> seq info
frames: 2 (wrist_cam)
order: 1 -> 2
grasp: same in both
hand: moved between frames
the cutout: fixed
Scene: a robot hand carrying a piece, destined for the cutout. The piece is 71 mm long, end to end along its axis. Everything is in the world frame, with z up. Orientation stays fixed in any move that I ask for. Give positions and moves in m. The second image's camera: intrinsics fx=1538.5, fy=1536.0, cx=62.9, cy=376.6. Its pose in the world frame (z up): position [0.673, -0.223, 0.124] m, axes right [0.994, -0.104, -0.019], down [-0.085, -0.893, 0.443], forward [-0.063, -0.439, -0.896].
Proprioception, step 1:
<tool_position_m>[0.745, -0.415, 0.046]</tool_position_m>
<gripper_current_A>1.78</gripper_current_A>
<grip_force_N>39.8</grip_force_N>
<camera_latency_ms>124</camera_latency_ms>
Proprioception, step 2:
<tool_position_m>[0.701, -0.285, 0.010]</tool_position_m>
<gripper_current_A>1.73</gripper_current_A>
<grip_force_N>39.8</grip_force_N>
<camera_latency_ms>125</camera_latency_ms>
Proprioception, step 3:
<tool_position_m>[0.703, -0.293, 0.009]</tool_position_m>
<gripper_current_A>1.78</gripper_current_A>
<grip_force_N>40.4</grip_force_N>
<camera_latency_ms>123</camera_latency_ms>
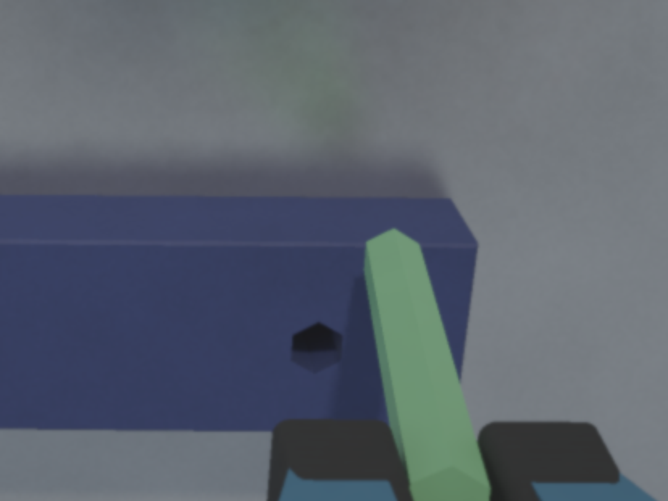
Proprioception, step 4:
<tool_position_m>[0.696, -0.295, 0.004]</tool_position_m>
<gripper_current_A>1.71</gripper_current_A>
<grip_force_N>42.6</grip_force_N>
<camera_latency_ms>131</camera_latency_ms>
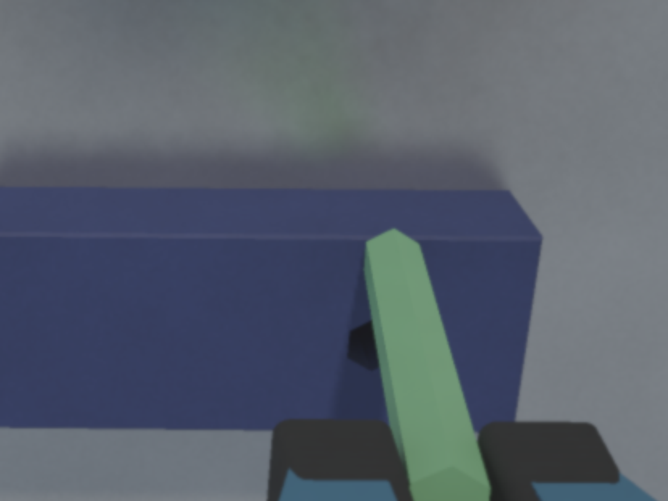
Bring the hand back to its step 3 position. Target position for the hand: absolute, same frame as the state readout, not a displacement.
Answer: [0.703, -0.293, 0.009]

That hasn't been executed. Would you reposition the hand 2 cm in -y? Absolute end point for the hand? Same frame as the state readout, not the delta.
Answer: [0.696, -0.315, 0.004]
